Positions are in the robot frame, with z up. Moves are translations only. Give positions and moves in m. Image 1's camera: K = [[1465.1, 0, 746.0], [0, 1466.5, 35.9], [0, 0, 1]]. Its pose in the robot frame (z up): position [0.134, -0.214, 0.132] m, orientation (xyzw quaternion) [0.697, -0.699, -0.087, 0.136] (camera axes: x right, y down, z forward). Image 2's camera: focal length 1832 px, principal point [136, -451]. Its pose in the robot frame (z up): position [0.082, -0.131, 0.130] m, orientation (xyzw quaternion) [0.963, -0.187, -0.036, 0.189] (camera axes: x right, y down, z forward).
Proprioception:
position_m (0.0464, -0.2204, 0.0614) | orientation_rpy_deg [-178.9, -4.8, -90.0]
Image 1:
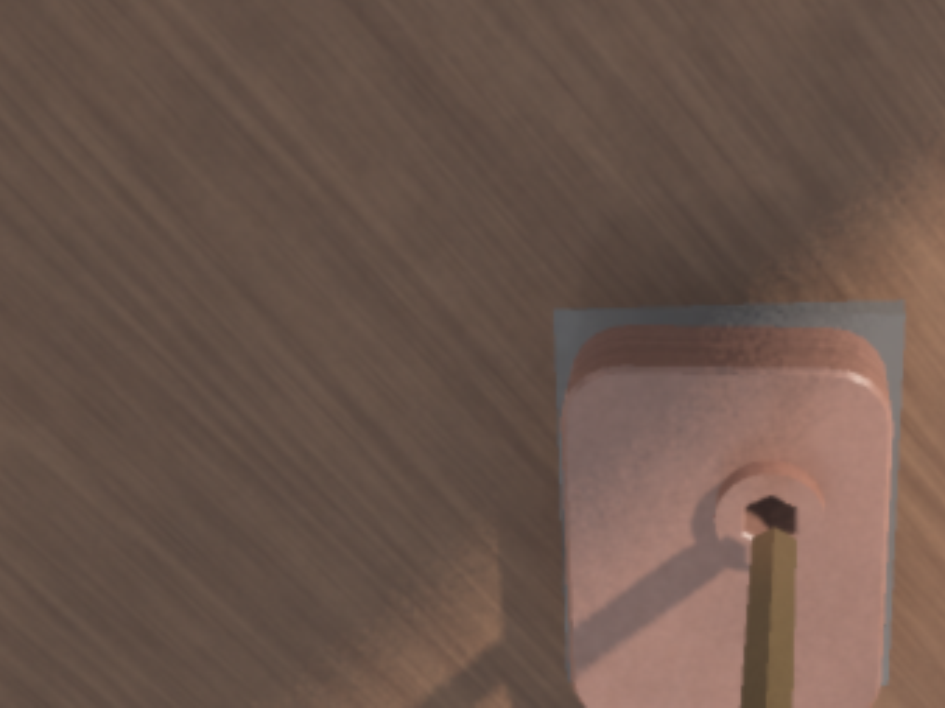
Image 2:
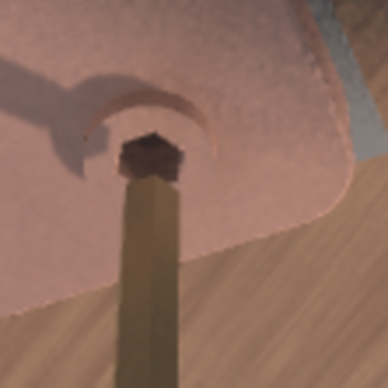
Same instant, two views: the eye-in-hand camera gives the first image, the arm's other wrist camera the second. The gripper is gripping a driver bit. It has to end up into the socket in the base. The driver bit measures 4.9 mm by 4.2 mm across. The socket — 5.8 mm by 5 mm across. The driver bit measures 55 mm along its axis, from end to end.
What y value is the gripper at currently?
-0.2204 m
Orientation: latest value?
[-178.9, -4.8, -90.0]
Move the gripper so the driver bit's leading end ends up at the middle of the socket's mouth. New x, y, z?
(0.0464, -0.2204, 0.0574)
